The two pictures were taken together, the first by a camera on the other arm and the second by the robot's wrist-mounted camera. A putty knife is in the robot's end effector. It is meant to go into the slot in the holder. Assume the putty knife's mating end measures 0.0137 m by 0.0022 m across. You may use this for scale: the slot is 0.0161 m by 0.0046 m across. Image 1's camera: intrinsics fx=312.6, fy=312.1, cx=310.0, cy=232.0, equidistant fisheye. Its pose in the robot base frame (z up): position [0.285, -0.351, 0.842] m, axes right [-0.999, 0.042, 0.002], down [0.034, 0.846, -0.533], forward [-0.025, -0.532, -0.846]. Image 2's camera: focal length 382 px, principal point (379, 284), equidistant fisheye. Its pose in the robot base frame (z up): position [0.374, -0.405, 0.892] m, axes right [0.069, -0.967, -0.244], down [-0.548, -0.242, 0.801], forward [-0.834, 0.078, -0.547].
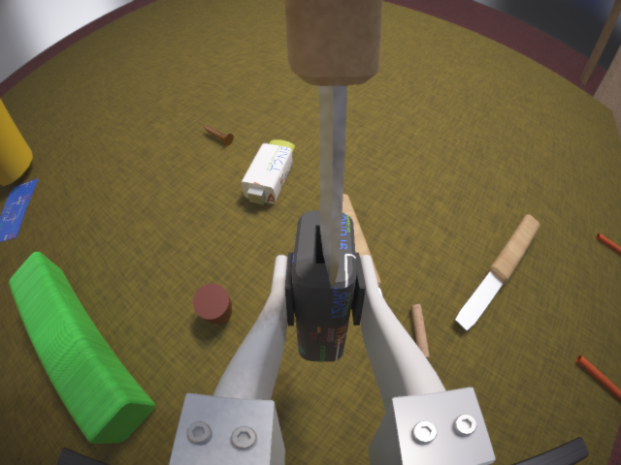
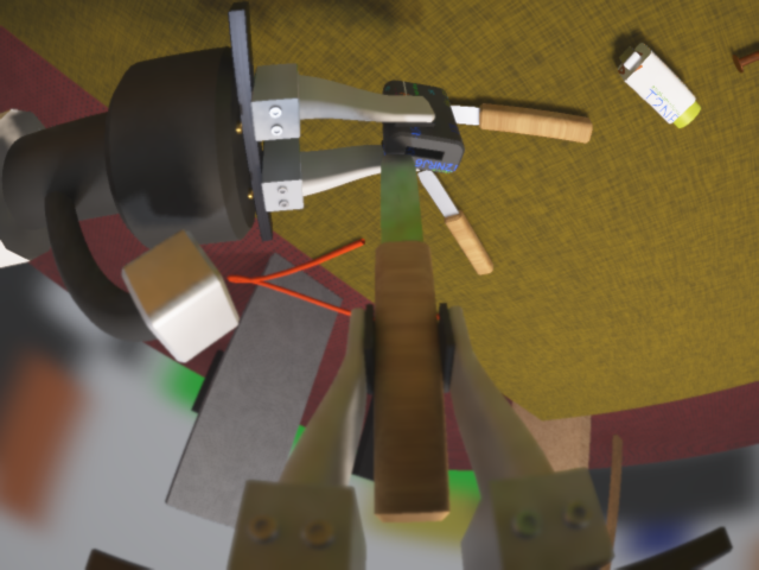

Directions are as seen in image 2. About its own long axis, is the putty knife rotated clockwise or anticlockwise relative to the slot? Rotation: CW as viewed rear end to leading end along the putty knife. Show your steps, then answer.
Across its leading end, its midline runs from (383, 155) to (410, 155)
Matched to the slot, that would run from (384, 153) to (410, 157)
So it's rolled about 12° anticlockwise
Answer: Anticlockwise
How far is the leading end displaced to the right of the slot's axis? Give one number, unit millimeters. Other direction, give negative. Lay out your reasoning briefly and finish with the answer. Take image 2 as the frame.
Leading end at (397, 155), slot at (424, 153)
Gap along the axis ≈ 1.3 mm
Pushed straight in, it lands at (397, 153)
Its miss has a component of 27.2 px to the left
Scale that way ≈ 2.42 px/mm
Offset = 27.2 / 2.42 = 11.2 mm
Answer: -11.2
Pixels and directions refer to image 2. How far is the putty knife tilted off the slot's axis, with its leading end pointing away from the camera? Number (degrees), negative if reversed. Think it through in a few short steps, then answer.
Leading end at (397, 155)
50 mm back along its center line: (402, 248)
If it were straight, that would be at (406, 250)
The difference has a component of 2.4 px nearer to the camera
At about 1.93 px/mm, that's 2.4 / 1.93 = 1.2 mm
Its rear end leans asin(1.2 / 50) = 1° that way, so its leading end points further from the camera
Answer: 1
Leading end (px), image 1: (328, 268)
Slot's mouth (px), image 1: (322, 243)
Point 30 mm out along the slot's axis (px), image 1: (324, 153)
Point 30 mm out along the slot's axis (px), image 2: (433, 203)
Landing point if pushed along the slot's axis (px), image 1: (328, 271)
